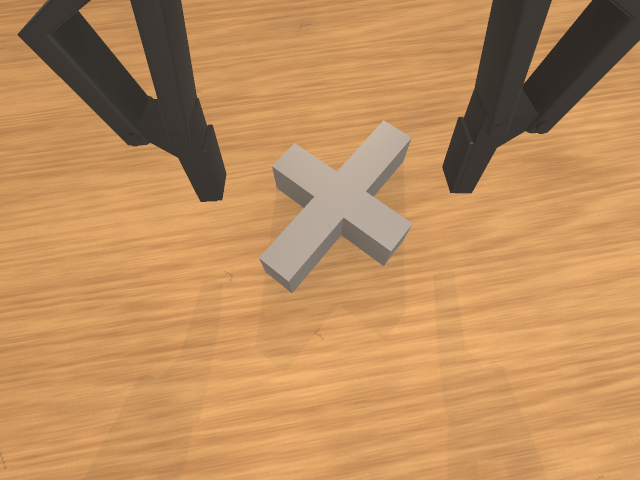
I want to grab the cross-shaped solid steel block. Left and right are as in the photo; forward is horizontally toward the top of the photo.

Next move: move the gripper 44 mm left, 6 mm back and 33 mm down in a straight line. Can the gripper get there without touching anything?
No.
